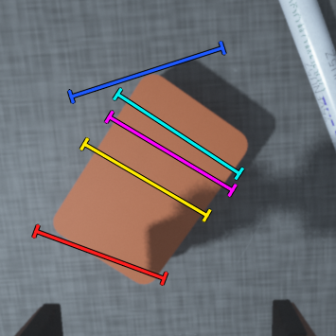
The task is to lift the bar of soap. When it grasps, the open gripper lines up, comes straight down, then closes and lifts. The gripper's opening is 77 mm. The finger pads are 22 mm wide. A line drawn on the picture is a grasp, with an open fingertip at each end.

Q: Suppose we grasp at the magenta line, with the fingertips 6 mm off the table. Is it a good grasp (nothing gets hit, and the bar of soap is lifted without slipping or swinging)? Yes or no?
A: Yes
